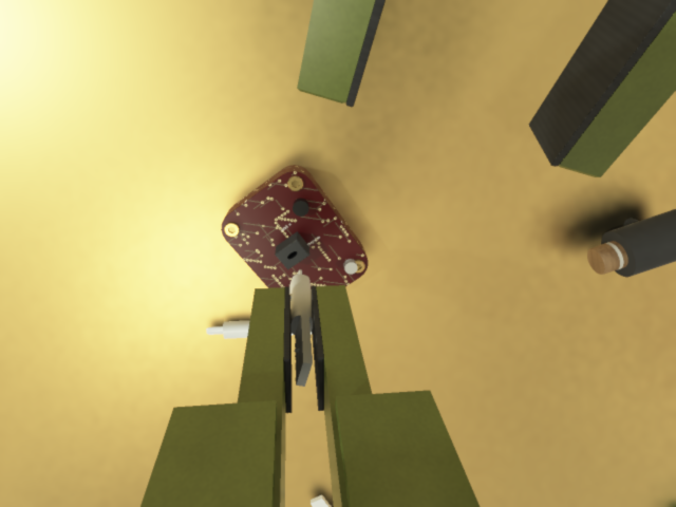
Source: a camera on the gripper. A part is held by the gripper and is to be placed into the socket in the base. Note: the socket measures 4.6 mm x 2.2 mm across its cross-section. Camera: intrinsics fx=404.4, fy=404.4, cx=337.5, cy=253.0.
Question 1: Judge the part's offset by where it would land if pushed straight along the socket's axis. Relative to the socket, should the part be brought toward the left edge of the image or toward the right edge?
It should be brought toward the left edge.

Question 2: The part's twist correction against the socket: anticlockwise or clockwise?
The twist correction is clockwise.

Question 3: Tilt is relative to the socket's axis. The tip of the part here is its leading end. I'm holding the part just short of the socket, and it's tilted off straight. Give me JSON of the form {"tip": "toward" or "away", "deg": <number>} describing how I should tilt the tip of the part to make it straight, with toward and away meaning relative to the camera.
{"tip": "away", "deg": 2}

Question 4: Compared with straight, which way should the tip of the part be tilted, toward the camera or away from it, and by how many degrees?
Away from the camera, 2°

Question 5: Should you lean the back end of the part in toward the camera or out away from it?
toward

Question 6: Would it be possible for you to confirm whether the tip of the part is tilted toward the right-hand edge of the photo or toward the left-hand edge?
It is tilted toward the left-hand edge.

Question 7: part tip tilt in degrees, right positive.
-2

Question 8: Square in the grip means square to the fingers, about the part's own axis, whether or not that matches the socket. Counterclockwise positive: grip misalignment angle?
-15°

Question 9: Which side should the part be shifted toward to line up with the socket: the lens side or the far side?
the lens side
